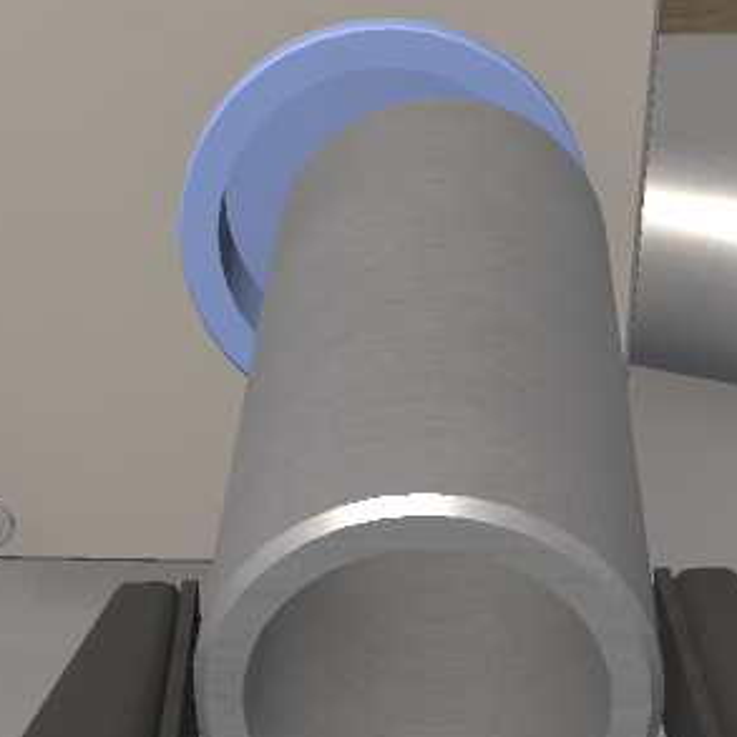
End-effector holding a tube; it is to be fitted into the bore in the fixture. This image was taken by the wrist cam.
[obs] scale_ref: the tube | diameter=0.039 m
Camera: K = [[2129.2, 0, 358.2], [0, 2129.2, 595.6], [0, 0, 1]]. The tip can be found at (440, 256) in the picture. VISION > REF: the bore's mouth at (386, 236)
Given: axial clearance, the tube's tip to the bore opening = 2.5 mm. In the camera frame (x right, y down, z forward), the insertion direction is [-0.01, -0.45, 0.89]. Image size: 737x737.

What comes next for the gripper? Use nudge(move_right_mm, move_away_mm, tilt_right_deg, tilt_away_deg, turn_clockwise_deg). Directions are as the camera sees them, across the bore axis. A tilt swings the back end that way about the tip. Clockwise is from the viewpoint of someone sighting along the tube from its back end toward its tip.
nudge(-6.1, -2.4, 4, -6, 0)
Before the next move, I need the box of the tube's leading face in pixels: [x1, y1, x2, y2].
[275, 97, 606, 401]
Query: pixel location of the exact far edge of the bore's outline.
(403, 391)
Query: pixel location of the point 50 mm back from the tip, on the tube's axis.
(434, 465)
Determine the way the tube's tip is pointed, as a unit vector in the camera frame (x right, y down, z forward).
[0.04, -0.54, 0.84]
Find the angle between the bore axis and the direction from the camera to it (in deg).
17°
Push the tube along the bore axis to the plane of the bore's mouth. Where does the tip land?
(439, 249)
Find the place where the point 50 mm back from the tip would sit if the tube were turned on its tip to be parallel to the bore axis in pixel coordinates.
(462, 416)
